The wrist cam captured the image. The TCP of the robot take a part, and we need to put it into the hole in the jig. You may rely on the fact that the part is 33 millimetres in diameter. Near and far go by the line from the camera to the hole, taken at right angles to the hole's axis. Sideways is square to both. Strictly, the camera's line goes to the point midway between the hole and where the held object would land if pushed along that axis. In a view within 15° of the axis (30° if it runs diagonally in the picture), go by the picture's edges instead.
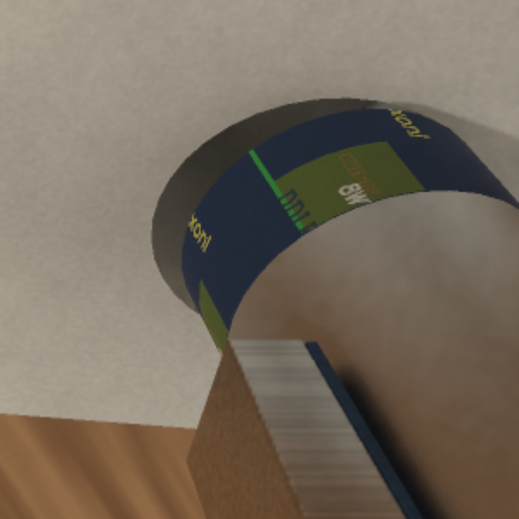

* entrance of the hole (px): x=312, y=227
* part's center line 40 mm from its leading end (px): x=499, y=485
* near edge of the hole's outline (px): x=278, y=106
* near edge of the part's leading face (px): x=300, y=121
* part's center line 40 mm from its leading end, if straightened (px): x=400, y=492
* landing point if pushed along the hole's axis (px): x=320, y=206
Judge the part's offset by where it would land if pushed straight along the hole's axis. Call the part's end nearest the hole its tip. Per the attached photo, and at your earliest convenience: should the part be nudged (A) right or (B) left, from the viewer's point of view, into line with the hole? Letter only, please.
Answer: B
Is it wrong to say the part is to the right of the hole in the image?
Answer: No
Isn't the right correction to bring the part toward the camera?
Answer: No
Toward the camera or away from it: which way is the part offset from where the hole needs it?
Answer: Toward
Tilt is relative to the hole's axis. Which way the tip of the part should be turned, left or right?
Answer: It should be turned to the right.
